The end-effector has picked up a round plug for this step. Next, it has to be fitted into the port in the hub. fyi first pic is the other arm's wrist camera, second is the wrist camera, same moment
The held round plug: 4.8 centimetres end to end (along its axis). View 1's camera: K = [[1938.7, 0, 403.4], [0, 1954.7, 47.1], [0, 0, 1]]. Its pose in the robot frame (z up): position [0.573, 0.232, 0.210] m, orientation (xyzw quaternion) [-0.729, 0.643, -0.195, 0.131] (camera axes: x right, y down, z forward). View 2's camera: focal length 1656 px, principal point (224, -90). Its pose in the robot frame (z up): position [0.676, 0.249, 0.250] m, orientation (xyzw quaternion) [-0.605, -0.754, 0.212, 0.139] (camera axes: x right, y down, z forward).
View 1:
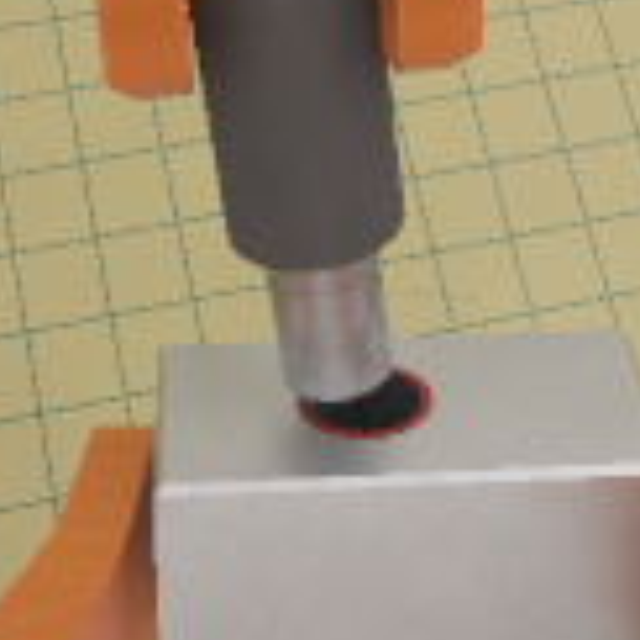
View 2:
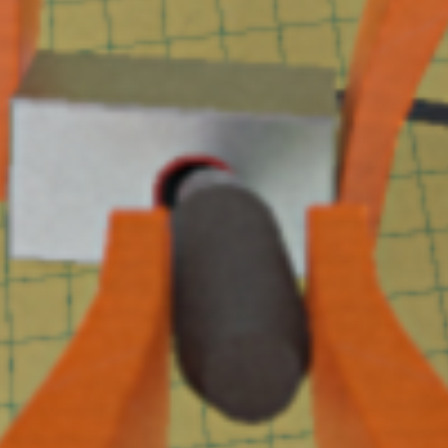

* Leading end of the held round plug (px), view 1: (339, 379)
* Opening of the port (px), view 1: (364, 399)
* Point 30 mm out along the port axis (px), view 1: (368, 29)
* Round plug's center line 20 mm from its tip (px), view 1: (305, 148)
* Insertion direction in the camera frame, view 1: [-0.02, 0.92, 0.38]
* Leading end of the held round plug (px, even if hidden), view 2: (212, 200)
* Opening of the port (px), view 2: (196, 196)
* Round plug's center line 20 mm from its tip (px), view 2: (226, 262)
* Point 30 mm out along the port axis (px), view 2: (175, 312)
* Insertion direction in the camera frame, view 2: [0.05, -0.21, 0.98]
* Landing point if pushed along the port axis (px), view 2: (213, 193)
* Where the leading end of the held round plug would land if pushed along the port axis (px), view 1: (339, 404)
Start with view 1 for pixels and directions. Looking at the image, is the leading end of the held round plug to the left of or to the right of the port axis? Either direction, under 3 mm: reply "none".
none
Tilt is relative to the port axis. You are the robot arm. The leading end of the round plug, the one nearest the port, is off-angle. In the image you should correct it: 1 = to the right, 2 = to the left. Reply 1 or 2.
2
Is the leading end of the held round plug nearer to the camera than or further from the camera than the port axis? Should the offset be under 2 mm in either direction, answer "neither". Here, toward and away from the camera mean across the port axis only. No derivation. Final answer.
neither
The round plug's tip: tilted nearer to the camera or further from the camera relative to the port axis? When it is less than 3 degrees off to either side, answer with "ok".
Further
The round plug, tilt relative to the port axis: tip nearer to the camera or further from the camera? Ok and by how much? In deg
5 degrees further
